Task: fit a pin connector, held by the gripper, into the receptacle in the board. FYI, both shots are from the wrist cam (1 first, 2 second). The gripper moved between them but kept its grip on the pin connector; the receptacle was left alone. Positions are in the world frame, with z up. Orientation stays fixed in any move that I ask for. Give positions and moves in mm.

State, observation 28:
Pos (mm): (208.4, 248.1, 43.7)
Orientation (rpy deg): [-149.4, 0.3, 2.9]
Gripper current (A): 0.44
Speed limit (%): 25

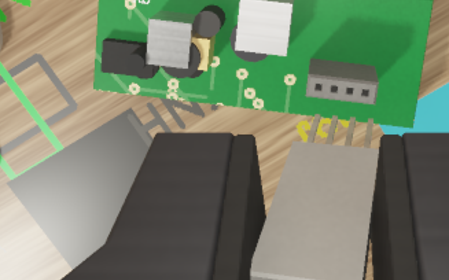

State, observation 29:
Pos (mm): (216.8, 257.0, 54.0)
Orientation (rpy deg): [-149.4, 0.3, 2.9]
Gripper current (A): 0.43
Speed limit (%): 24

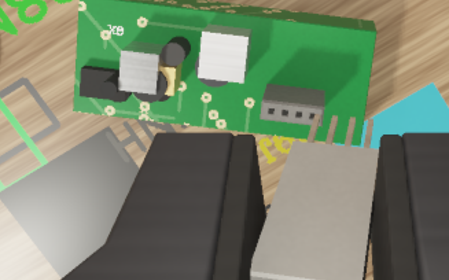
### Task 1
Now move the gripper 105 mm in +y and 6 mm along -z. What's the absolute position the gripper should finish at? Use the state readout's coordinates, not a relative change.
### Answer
(216.8, 362.0, 48.0)
